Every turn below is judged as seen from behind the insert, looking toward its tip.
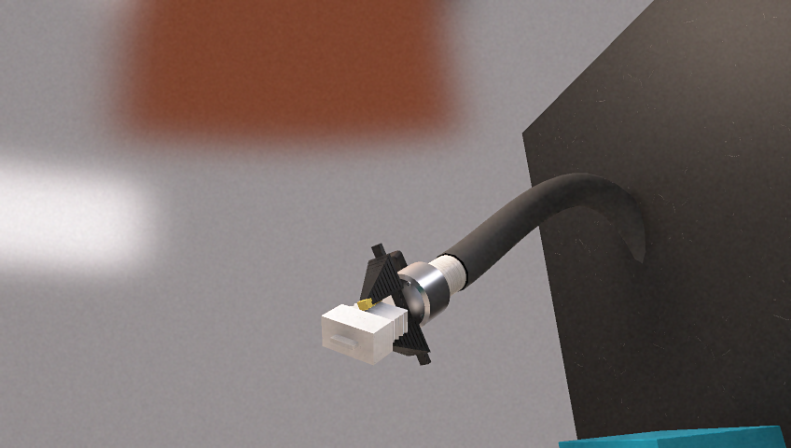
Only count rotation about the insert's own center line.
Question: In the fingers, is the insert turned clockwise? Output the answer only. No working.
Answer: no
